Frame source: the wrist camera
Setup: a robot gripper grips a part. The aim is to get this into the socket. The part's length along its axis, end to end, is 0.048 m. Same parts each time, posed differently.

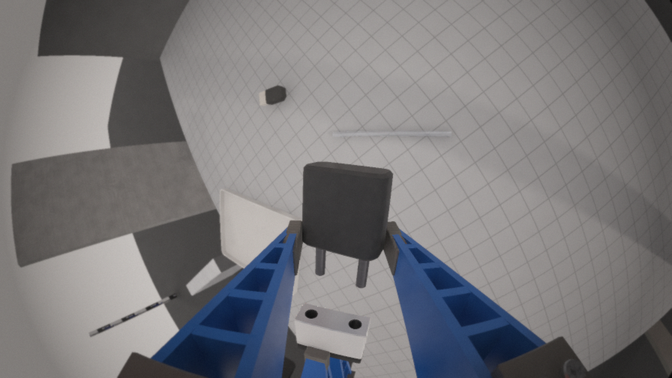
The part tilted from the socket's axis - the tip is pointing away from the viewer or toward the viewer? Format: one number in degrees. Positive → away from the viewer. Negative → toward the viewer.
-5

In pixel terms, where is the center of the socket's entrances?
(332, 319)

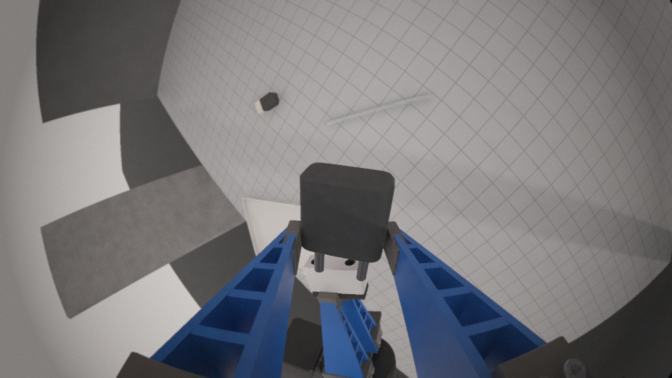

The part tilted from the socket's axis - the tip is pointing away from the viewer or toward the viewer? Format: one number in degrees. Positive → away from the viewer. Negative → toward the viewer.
+8

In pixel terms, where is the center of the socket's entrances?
(332, 261)

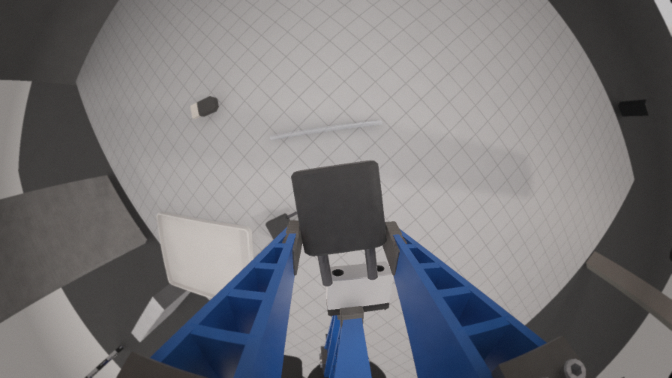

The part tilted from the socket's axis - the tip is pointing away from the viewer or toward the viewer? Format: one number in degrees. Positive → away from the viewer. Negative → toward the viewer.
-8

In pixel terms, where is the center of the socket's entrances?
(358, 270)

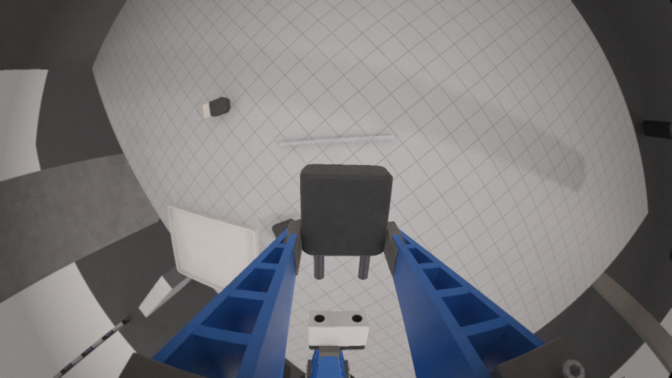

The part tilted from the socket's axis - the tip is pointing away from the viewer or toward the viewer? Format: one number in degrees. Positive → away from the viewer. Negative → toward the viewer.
0

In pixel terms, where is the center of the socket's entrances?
(338, 318)
